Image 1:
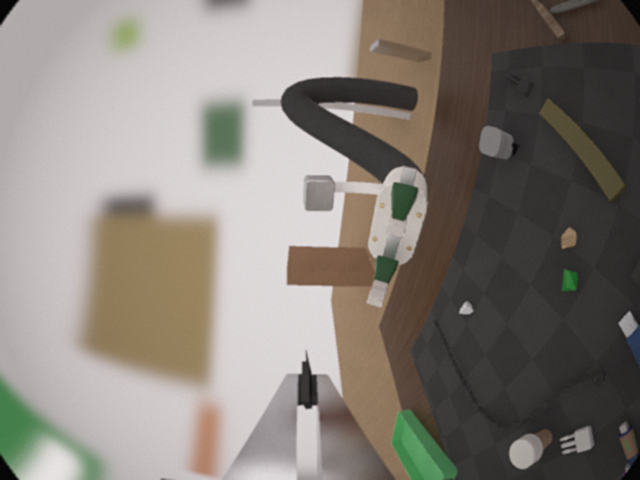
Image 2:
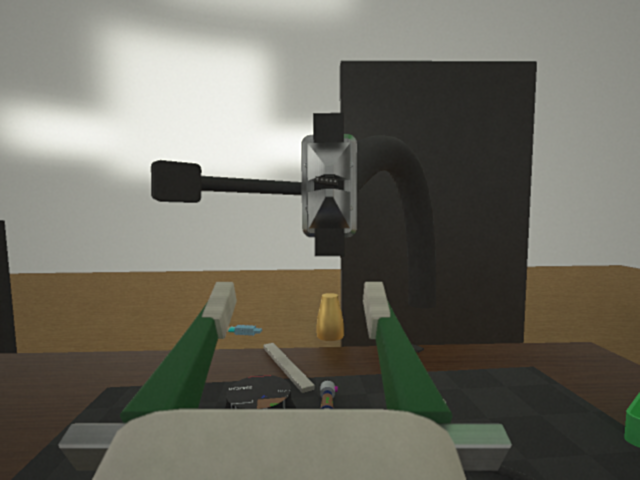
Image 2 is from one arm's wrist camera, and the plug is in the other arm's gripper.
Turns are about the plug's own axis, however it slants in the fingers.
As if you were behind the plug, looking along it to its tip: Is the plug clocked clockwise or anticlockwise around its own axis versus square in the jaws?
Anticlockwise
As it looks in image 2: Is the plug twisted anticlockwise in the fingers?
No
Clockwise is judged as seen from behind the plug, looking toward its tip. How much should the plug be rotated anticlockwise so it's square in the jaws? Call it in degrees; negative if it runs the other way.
-8.4
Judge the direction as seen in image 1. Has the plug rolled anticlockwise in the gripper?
Yes
